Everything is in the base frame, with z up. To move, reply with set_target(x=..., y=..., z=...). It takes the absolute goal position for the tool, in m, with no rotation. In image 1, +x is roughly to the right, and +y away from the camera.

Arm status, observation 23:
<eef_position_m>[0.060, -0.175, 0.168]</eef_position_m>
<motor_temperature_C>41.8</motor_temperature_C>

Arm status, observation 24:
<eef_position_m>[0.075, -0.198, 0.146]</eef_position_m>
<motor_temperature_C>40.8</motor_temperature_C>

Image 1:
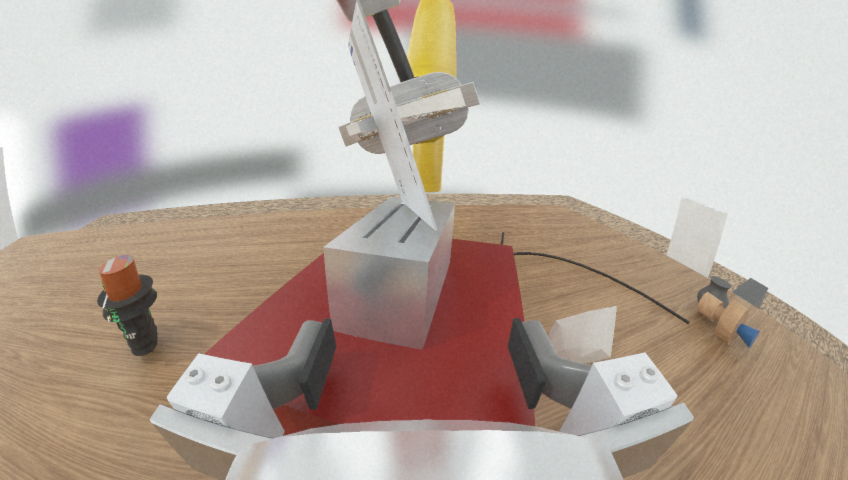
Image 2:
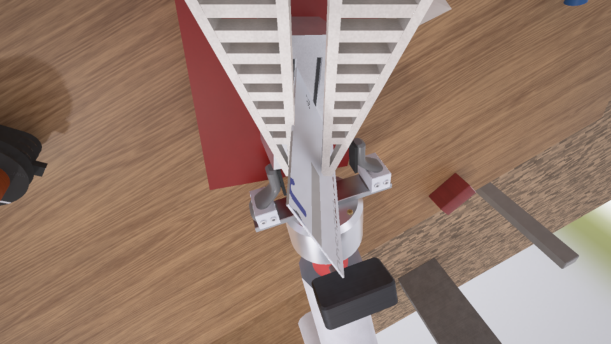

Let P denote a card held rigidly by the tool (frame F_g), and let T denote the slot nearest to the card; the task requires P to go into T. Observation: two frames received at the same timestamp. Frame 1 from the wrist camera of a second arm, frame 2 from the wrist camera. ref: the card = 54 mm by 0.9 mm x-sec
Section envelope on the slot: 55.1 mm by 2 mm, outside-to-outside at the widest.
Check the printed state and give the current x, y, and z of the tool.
[0.075, -0.198, 0.146]

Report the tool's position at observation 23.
[0.060, -0.175, 0.168]

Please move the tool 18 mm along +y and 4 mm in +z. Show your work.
Now at [0.075, -0.198, 0.146]
Move by [0.000, 0.018, 0.004]
x: 0.075 + 0.000 = 0.075
y: -0.198 + 0.018 = -0.180
z: 0.146 + 0.004 = 0.150
=> set_target(x=0.075, y=-0.180, z=0.150)

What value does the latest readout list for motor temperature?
40.8 C
